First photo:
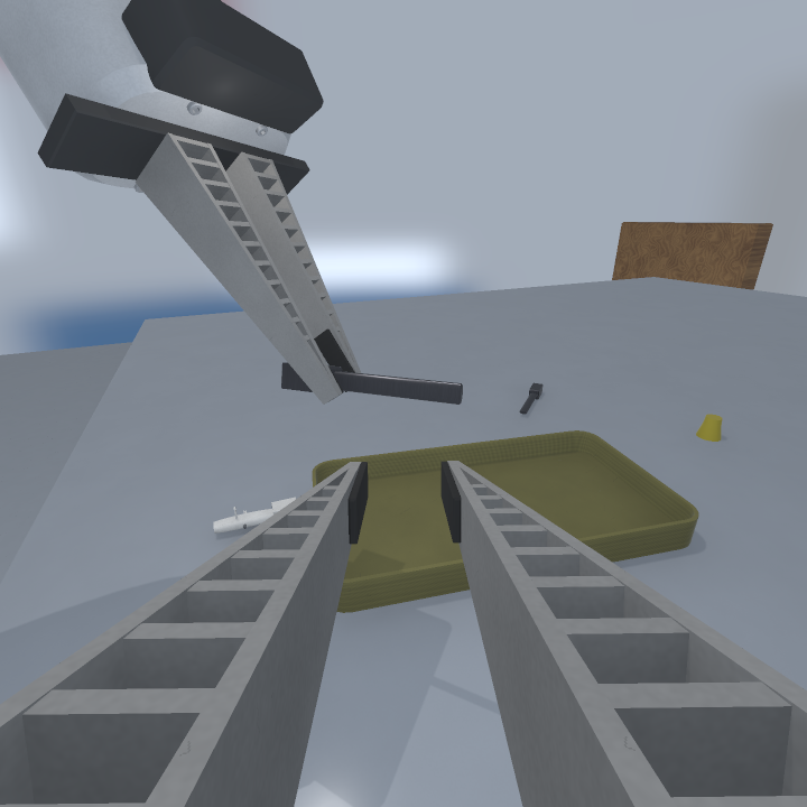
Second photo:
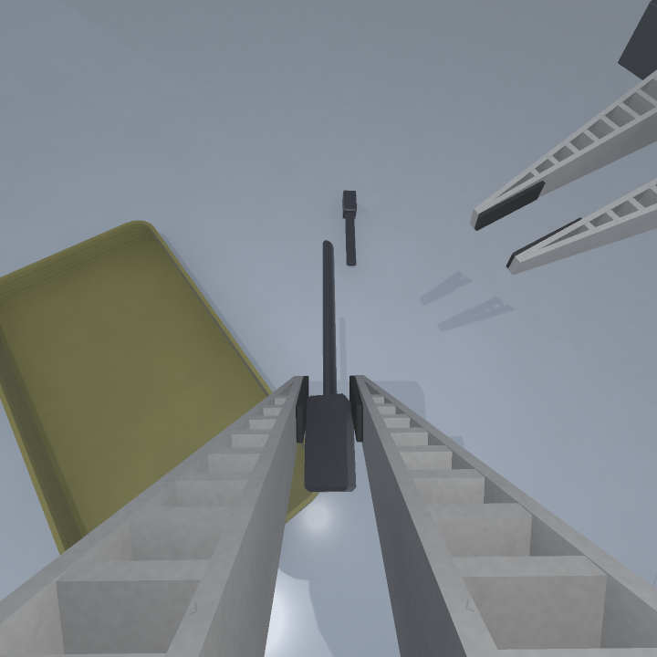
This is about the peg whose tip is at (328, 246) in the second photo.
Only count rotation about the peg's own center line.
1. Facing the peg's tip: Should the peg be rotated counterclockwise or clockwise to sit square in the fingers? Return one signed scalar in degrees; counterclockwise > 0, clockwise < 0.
14
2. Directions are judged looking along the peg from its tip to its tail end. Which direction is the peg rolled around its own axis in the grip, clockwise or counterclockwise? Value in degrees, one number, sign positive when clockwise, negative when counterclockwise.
14
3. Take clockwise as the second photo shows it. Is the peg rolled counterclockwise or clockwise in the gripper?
counterclockwise
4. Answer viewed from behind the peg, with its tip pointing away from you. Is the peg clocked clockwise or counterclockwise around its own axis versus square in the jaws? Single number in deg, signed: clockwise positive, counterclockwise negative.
-14
